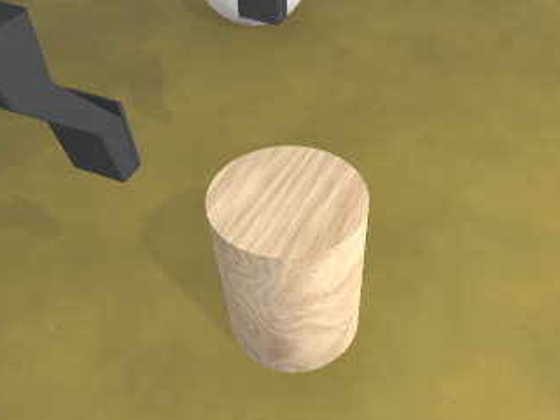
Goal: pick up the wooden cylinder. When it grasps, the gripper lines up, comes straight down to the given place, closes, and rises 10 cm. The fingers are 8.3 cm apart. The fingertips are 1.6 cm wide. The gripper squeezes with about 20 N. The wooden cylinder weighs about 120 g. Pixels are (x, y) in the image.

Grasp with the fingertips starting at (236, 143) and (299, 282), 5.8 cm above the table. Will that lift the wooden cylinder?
No.
